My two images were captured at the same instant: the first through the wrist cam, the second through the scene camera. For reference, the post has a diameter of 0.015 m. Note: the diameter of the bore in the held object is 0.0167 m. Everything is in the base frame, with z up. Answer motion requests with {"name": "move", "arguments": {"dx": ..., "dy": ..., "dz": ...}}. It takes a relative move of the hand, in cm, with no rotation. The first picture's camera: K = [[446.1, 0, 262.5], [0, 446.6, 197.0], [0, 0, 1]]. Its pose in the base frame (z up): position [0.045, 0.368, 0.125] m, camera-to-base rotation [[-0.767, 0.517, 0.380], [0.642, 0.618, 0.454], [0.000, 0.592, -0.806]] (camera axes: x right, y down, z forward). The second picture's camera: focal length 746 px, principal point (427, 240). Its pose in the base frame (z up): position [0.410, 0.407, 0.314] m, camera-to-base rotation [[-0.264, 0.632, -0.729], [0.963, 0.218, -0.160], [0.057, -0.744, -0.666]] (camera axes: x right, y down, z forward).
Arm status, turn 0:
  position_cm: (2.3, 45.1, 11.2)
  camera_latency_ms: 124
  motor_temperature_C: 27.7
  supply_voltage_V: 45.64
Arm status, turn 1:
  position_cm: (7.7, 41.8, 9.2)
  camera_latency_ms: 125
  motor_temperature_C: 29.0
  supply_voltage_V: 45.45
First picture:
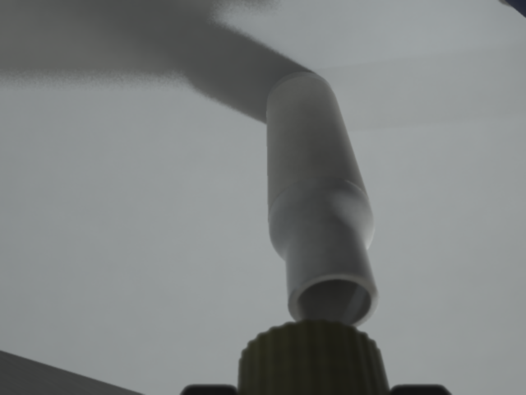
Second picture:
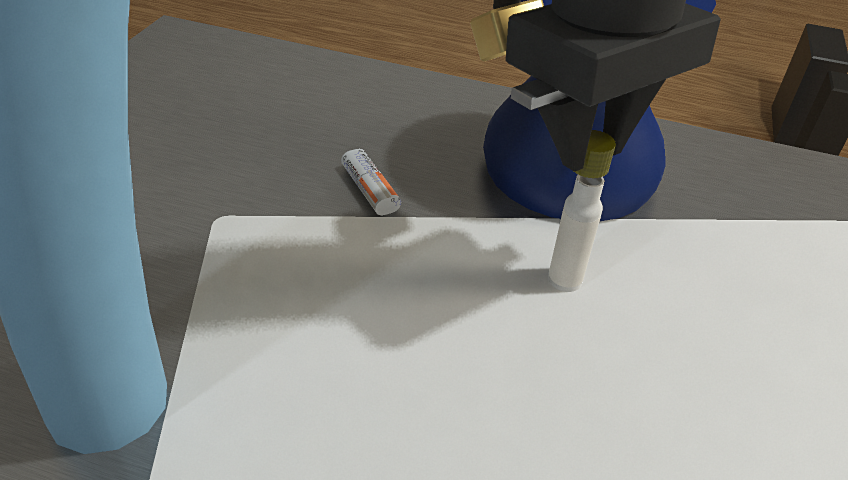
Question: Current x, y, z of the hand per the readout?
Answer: (7.7, 41.8, 9.2)

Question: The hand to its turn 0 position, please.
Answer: {"name": "move", "arguments": {"dx": -5.4, "dy": 3.3, "dz": 2.0}}
